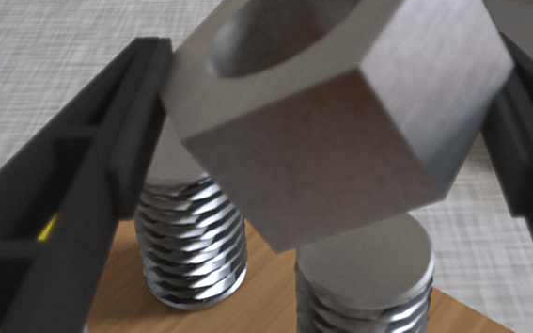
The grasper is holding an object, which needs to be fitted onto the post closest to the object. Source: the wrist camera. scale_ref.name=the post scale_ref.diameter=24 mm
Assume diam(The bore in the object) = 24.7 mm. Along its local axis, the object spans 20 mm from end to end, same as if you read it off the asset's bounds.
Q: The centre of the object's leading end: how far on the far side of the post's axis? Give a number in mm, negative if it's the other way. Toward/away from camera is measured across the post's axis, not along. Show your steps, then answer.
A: Bottom at (362, 124), post at (364, 245)
Gap along the axis ≈ 27.6 mm
Pushed straight on, it lands at (356, 260)
Its miss has a component of 15.1 px to the near side
Scale that way ≈ 4.73 px/mm
Offset = 15.1 / 4.73 = 3.2 mm
Answer: -3.2
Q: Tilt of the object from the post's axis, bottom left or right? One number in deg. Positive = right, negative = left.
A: 30
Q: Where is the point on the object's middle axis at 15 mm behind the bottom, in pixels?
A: (308, 44)
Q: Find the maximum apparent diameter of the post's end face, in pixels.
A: 132
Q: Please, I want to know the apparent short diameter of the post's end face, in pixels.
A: 100
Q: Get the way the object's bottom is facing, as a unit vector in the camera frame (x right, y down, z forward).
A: [0.51, 0.75, 0.43]
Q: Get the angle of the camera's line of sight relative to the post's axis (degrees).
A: 43
